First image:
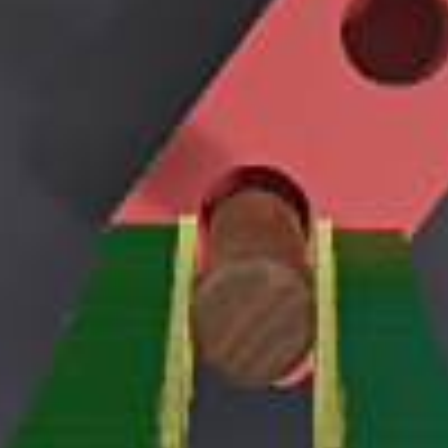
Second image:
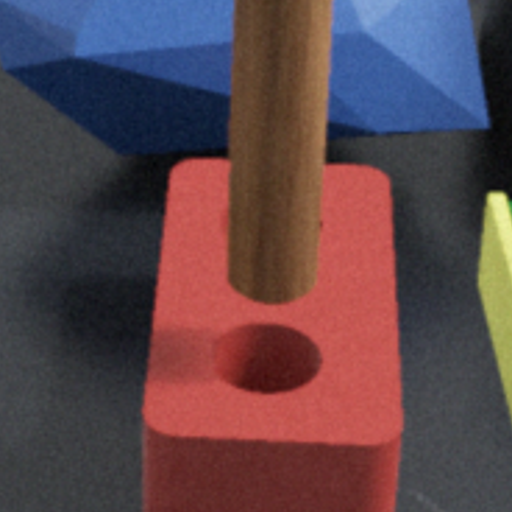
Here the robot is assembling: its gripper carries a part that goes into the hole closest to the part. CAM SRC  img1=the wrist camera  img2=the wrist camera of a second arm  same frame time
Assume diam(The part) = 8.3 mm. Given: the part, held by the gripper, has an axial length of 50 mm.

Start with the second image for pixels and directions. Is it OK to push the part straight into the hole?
Yes. It's lined up and straight, so push it straight in.
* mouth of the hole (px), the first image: (255, 221)
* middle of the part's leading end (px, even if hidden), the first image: (255, 236)
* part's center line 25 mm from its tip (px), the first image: (254, 273)
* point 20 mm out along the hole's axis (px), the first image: (254, 247)
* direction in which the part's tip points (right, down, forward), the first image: [-0.01, -0.08, 1.00]
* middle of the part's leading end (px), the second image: (271, 281)
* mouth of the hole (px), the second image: (265, 357)
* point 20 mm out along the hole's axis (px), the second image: (273, 179)
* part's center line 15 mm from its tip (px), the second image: (277, 142)
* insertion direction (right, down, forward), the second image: [-0.01, 0.84, 0.54]
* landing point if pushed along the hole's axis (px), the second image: (268, 359)
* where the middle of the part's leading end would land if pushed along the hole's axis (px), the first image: (255, 225)
